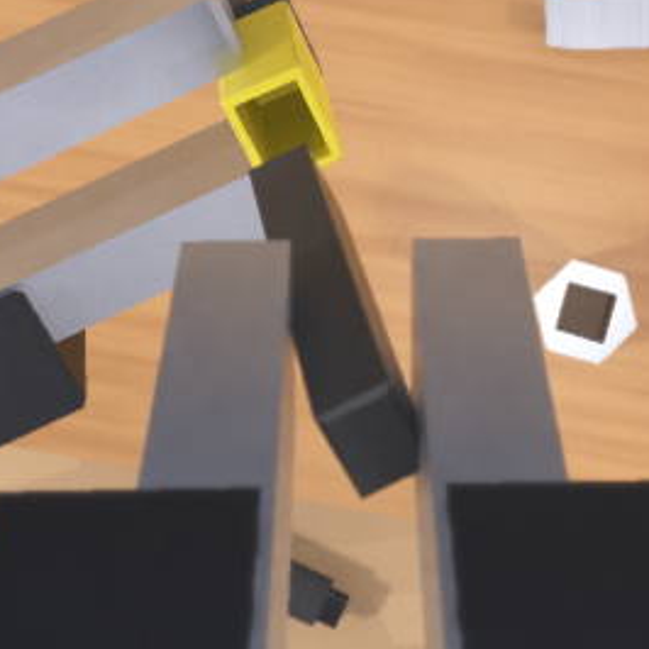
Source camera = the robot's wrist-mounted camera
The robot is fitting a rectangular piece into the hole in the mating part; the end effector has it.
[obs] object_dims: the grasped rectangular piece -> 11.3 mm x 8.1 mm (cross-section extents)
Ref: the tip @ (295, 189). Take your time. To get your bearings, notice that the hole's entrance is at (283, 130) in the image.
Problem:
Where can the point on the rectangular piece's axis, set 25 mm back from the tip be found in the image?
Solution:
(325, 283)
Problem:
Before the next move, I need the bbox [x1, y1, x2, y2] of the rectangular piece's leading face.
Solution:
[254, 146, 334, 230]
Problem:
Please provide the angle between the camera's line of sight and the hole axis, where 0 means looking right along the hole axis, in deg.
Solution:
23.8°
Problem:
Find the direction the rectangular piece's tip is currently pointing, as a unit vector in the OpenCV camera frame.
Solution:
[-0.20, -0.42, 0.89]
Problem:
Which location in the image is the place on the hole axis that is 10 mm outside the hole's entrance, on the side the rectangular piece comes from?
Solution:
(288, 160)
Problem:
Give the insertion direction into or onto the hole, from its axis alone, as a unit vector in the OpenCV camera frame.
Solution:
[-0.14, -0.41, 0.90]
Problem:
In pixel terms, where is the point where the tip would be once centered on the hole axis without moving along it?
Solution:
(294, 191)
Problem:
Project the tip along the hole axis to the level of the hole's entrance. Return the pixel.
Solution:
(284, 128)
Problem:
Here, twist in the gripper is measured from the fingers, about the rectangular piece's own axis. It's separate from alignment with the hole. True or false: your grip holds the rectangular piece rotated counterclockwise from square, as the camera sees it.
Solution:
True
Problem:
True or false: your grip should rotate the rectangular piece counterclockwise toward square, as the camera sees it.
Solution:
False
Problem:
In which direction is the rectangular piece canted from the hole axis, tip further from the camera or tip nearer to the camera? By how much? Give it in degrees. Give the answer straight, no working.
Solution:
nearer, 1.1°
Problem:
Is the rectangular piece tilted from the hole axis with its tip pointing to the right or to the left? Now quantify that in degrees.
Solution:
left, 3.3°
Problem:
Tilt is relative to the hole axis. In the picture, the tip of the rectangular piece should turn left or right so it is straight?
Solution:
right
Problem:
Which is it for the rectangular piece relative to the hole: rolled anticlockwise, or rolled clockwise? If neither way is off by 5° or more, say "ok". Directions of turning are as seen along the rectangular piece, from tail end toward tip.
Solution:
ok
